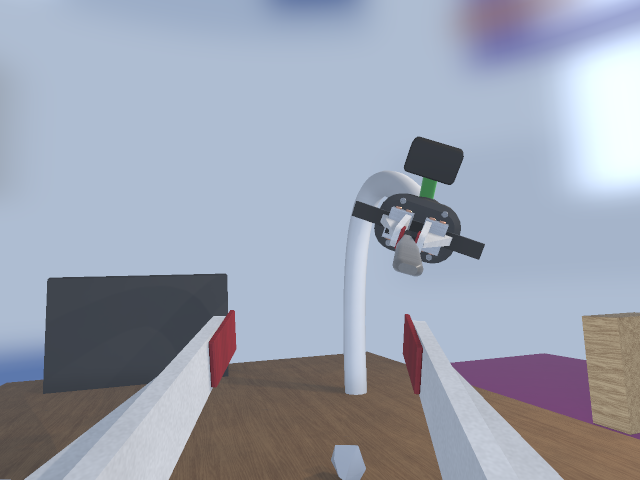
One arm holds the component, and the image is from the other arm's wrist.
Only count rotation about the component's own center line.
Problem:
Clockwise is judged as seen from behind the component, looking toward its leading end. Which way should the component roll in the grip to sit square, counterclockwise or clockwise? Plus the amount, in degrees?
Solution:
4° counterclockwise
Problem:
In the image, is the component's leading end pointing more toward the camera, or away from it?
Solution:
toward
